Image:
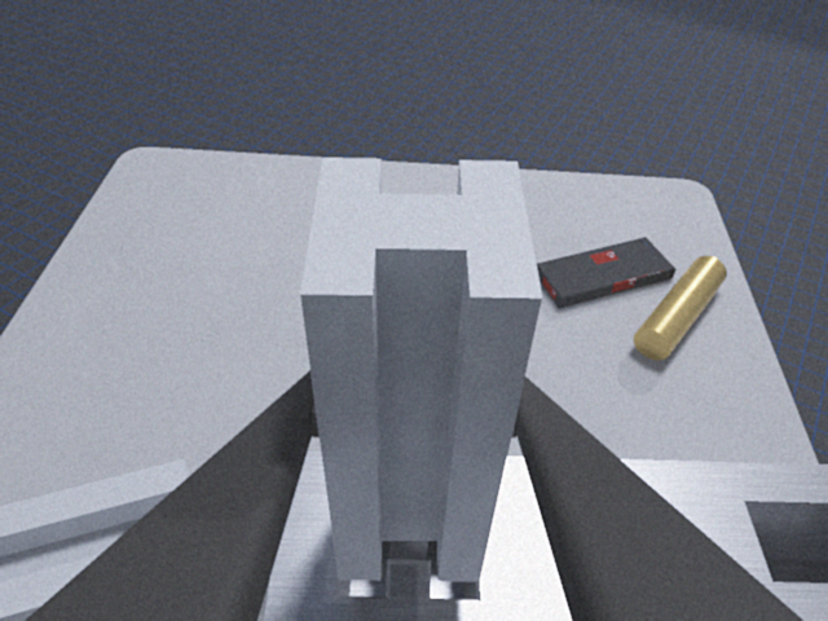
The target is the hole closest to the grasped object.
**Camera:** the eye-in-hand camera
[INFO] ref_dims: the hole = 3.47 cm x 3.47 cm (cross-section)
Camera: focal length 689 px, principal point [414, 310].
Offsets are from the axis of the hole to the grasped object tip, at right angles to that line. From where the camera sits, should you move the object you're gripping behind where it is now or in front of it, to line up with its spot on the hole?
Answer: Behind
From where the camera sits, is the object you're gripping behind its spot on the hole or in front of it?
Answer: In front
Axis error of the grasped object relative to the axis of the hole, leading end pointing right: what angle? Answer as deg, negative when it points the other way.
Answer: 0
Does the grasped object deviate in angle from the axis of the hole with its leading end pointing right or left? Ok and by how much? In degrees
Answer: 0°
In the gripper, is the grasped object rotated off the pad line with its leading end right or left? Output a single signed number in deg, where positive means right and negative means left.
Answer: -1
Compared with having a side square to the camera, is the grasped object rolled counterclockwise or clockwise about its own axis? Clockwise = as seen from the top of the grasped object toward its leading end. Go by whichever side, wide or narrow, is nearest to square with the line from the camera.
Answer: counterclockwise
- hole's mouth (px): [409, 530]
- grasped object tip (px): [409, 515]
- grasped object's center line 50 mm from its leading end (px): [414, 391]
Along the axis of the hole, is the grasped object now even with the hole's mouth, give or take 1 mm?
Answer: no
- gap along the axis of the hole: 16 mm
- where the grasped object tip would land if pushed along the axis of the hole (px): [408, 545]
